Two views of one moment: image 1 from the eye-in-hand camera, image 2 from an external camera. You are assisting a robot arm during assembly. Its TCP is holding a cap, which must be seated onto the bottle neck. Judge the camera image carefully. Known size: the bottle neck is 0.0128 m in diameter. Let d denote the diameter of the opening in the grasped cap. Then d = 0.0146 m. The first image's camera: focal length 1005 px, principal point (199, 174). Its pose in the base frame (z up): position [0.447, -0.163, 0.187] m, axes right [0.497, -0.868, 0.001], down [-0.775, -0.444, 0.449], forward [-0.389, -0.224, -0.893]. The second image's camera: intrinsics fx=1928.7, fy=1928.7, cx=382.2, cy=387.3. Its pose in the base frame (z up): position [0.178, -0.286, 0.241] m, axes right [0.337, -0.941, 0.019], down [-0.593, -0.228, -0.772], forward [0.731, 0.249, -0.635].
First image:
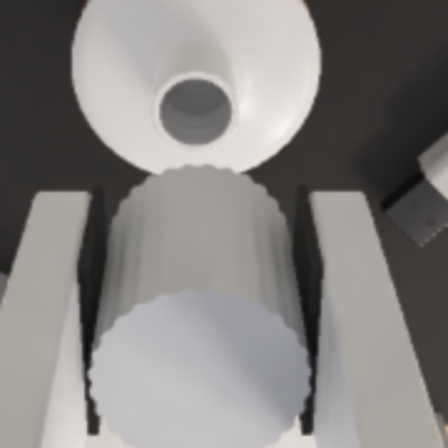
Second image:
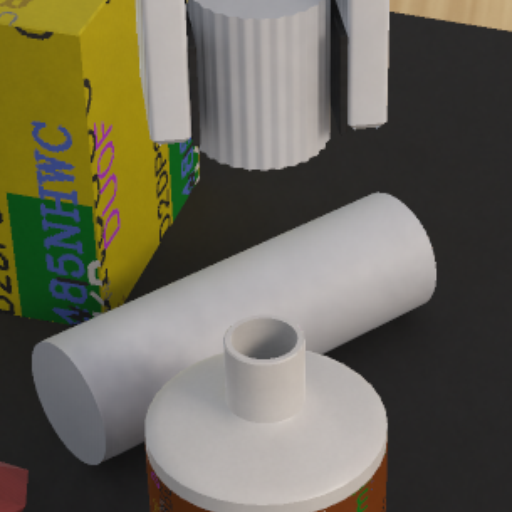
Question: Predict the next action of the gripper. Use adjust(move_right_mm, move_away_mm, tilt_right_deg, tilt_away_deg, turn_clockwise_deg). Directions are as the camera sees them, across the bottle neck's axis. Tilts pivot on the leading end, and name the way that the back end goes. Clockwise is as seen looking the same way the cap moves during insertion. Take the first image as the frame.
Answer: adjust(-0.5, 0.4, 0, 0, 0)
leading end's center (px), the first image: (199, 244)
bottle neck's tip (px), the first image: (195, 112)
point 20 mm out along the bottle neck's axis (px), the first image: (195, 175)
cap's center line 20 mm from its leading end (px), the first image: (199, 355)
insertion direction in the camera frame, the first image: [0.00, -0.45, 0.89]
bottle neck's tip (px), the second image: (264, 338)
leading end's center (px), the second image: (262, 132)
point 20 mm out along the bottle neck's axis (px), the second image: (261, 233)
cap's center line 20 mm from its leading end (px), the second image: (259, 9)
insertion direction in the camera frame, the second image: [-0.02, 0.77, 0.63]
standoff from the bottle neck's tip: 3.7 cm
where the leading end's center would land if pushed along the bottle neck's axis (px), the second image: (266, 336)
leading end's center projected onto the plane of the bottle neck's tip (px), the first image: (198, 110)
